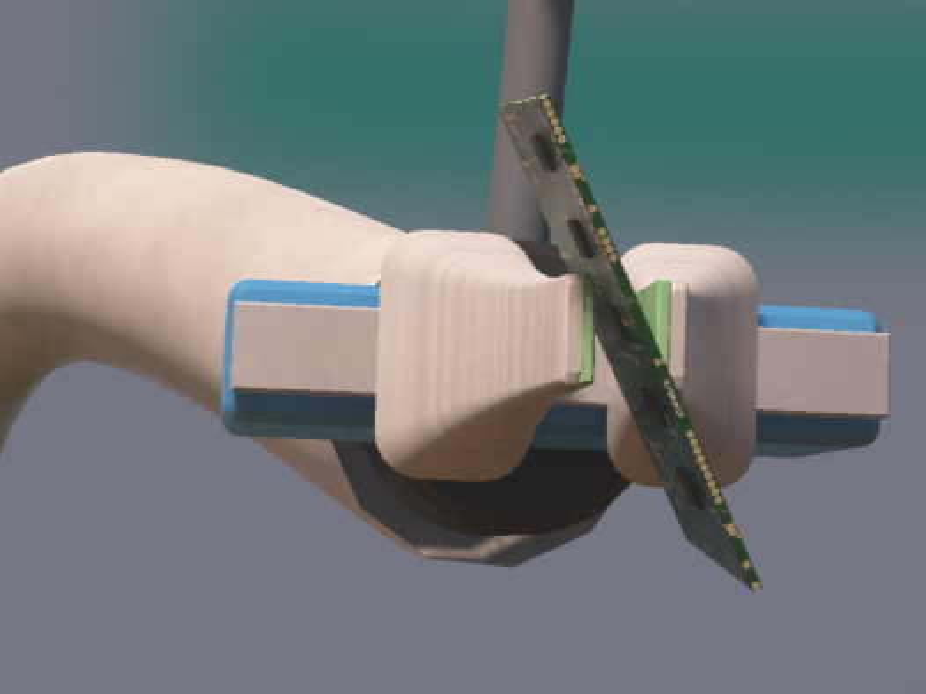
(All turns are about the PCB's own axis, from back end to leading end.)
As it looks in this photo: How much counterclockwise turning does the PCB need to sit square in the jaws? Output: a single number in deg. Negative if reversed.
-28
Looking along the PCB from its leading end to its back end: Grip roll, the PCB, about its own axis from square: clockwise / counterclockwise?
Counterclockwise
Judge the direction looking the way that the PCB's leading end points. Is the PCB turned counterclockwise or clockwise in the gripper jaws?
Clockwise
